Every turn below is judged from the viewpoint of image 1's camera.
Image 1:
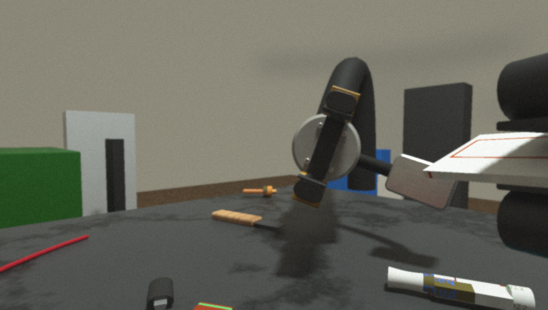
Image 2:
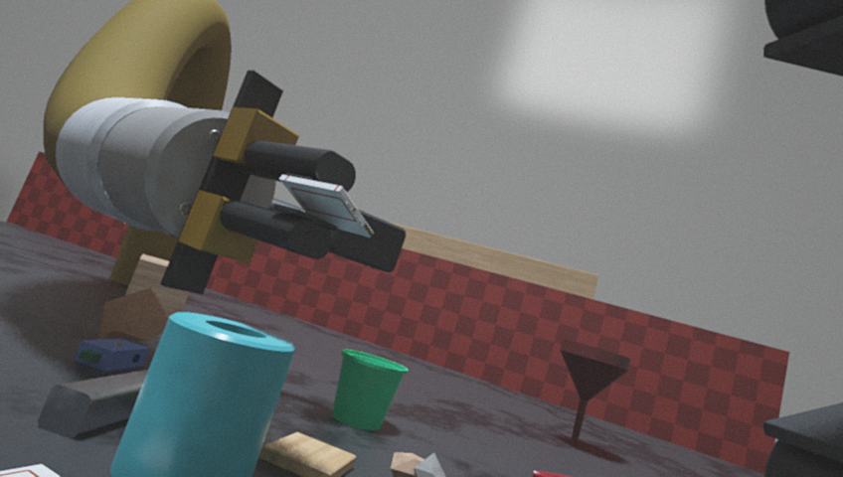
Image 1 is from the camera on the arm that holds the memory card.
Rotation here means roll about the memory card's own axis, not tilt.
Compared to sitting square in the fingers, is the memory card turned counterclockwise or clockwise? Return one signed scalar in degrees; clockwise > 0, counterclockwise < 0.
-23
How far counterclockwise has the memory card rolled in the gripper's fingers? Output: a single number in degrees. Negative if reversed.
23
